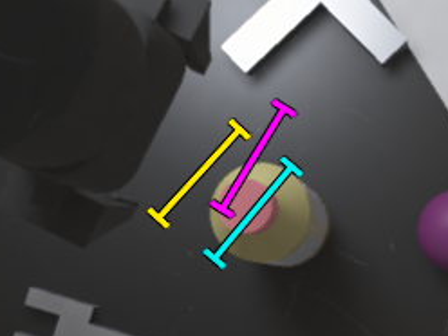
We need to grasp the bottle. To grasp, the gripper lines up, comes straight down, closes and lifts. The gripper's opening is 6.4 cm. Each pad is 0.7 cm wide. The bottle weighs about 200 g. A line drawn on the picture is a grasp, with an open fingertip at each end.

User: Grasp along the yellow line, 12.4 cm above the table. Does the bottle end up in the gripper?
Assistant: No
